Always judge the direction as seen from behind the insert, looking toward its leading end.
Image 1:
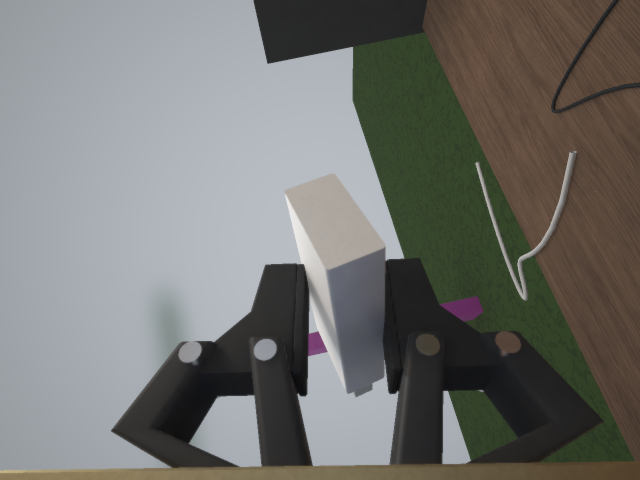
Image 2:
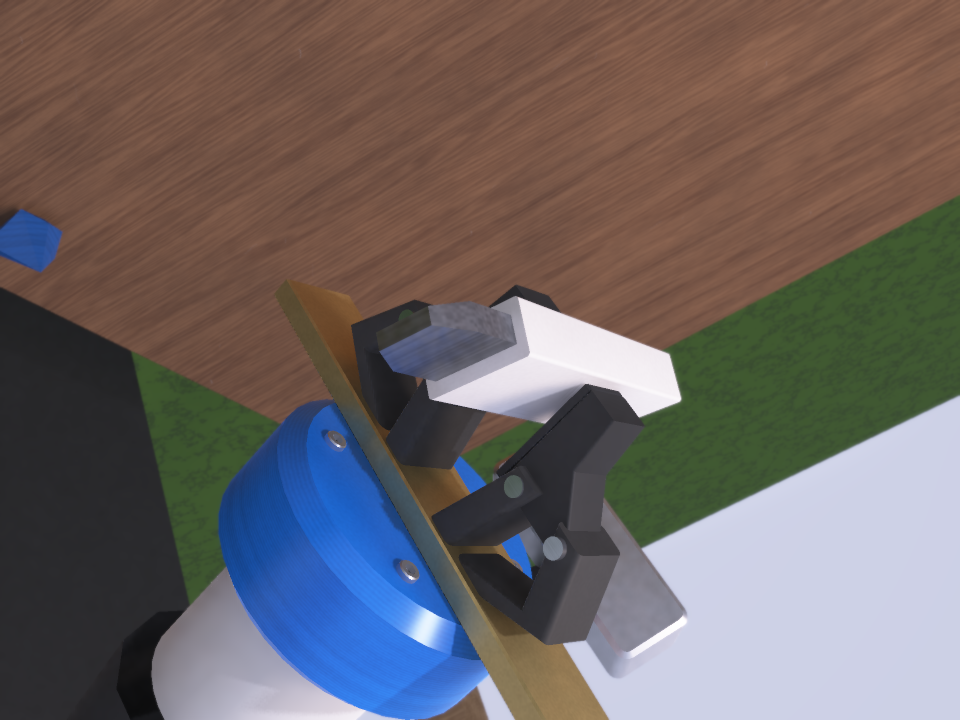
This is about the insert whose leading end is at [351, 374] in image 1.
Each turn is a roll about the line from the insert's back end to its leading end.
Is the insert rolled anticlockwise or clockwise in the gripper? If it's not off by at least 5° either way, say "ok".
anticlockwise
